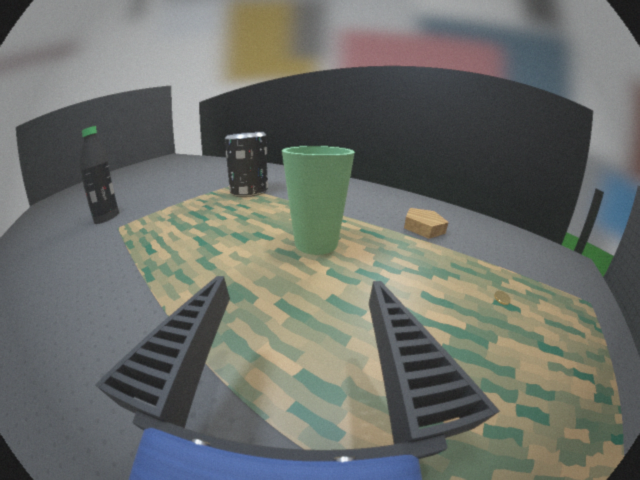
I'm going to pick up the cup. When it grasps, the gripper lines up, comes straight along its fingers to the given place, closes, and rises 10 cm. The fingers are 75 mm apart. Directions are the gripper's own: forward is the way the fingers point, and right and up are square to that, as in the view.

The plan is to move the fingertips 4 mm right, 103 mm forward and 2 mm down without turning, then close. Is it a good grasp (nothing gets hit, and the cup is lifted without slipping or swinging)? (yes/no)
no
